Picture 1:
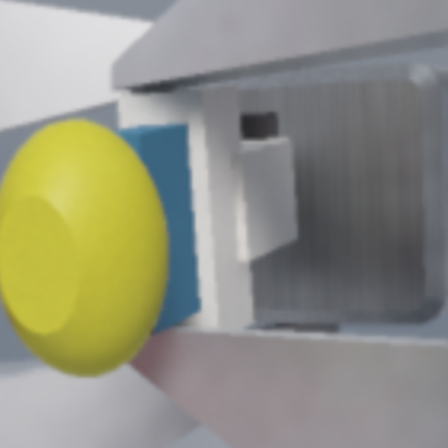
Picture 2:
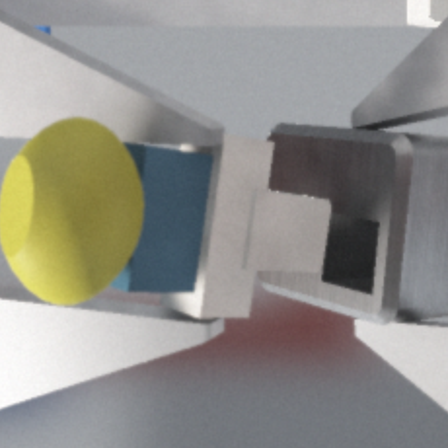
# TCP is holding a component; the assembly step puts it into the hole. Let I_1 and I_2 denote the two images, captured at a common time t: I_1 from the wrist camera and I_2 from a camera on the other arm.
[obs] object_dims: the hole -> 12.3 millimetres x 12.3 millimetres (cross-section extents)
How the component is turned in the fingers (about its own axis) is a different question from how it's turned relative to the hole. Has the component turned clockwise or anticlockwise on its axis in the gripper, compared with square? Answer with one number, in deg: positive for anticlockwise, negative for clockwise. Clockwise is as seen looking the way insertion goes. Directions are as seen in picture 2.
-0.4
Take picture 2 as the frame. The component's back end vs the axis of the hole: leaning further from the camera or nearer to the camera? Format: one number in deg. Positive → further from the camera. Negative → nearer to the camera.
-3.4
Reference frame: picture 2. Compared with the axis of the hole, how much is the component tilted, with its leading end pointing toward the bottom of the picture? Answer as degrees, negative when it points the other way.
+4.6
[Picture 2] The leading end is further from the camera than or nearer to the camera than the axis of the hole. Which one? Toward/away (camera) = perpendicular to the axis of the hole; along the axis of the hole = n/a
further
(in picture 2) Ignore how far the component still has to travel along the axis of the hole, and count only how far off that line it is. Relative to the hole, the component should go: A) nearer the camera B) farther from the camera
A
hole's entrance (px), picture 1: (232, 162)
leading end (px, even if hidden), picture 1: (254, 187)
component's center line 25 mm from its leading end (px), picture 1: (168, 218)
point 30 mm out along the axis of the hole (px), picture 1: (137, 170)
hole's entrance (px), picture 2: (349, 252)
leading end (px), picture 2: (305, 231)
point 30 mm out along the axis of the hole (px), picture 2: (207, 261)
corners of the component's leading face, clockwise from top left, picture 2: (289, 199), (331, 206), (322, 265), (281, 255)
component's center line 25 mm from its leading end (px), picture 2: (190, 221)
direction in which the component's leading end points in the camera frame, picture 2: [0.72, 0.04, 0.70]
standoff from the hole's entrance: 0.0060 m
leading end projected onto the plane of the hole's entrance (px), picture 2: (331, 230)
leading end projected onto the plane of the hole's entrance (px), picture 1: (270, 185)
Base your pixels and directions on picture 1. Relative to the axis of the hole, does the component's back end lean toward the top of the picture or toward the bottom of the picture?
down
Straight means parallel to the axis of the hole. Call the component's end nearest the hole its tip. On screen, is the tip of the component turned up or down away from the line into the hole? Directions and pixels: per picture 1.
up
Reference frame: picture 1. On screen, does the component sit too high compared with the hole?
No
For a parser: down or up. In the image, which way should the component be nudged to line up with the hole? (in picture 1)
up
